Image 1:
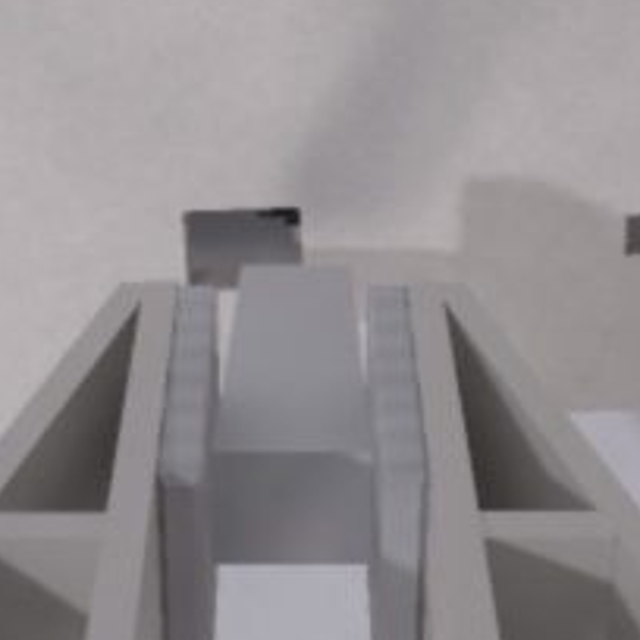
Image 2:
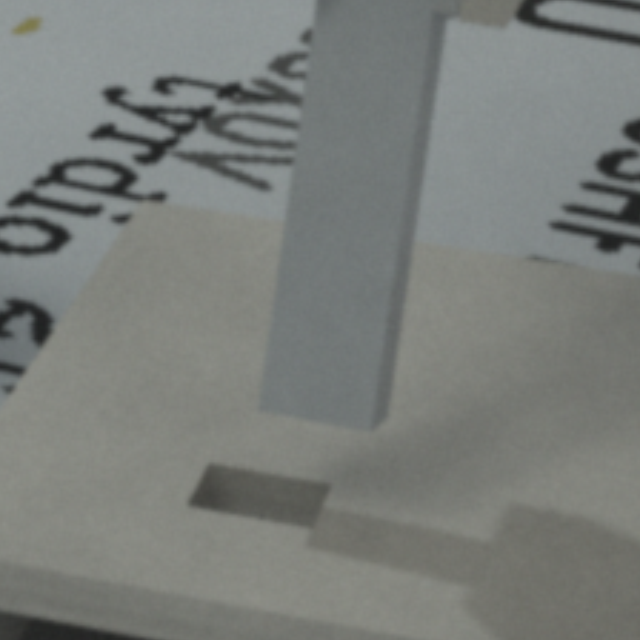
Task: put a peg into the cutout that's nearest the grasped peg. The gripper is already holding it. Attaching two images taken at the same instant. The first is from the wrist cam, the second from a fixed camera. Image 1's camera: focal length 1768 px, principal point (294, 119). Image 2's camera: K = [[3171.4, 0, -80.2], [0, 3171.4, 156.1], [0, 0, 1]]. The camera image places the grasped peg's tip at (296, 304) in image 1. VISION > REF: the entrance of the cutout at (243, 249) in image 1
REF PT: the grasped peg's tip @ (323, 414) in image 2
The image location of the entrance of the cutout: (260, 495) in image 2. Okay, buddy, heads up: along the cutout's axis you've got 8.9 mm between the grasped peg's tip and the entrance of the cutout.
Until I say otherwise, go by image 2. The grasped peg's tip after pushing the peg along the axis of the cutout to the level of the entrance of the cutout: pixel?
(314, 510)
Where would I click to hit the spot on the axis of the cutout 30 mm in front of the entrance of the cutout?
(286, 163)
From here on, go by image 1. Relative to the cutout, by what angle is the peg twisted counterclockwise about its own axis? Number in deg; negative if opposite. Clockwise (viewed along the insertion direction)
-3
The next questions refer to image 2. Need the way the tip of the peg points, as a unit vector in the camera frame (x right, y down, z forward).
[-0.12, 0.98, 0.15]
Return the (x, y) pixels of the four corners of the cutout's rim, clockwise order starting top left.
(208, 462), (332, 484), (313, 528), (186, 505)
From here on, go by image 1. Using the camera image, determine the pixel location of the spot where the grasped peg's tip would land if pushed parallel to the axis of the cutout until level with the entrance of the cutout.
(297, 257)
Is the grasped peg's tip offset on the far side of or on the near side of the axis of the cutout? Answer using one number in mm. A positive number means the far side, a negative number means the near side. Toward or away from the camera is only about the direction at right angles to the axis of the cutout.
0.5
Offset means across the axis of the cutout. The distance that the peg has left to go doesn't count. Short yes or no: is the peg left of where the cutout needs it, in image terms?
No
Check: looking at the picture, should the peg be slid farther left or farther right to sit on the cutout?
Farther left
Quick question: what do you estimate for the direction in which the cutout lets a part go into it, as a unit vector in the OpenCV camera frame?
[0.01, -0.39, 0.92]
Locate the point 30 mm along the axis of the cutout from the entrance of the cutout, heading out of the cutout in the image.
(228, 430)
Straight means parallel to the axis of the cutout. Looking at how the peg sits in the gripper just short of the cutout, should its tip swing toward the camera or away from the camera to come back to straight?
Its tip should swing 15° toward the camera.
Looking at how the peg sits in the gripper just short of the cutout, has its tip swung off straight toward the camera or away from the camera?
Its tip has swung 15° away from the camera.
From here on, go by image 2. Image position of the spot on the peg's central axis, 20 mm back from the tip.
(358, 174)
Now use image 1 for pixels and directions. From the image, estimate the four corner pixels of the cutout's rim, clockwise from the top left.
(181, 211), (300, 206), (304, 287), (187, 291)
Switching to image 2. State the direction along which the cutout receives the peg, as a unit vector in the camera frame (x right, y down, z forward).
[-0.03, 0.92, 0.38]
